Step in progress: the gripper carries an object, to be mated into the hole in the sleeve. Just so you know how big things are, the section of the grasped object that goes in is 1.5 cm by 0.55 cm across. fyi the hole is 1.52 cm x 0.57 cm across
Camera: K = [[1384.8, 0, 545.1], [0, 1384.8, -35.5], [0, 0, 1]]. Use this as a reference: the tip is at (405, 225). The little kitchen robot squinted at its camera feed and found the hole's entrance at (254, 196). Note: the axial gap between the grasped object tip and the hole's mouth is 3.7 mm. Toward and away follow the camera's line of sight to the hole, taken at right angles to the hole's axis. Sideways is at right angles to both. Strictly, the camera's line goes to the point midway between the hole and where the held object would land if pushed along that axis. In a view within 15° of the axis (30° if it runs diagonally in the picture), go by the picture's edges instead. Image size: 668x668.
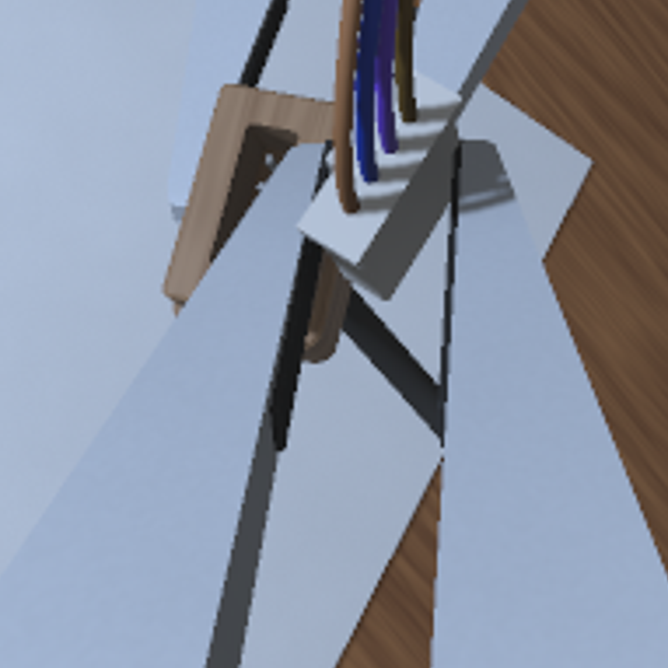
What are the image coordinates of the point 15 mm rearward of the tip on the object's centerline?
(391, 189)
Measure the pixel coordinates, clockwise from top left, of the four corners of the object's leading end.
(422, 149), (467, 175), (388, 304), (341, 275)
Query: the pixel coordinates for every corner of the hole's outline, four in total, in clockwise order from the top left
(247, 122), (300, 132), (262, 274), (207, 263)
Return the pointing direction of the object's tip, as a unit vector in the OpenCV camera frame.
[-0.01, 0.39, 0.92]
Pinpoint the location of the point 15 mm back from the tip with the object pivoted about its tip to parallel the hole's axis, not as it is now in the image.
(391, 189)
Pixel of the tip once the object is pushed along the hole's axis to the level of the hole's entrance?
(408, 232)
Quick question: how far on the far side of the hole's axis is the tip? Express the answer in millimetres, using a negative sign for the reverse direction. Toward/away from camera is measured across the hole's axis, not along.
-12.0
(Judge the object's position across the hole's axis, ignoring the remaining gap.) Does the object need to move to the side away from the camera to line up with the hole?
Yes
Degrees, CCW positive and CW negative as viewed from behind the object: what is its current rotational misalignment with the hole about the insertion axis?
-20°
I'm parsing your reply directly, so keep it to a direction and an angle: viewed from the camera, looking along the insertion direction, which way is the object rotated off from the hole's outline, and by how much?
clockwise 20°
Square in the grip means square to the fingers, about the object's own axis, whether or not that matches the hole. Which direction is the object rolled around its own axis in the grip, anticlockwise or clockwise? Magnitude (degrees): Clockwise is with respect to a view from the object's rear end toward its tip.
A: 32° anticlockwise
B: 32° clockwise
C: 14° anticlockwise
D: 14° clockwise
B
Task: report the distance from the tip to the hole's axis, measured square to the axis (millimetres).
16.6
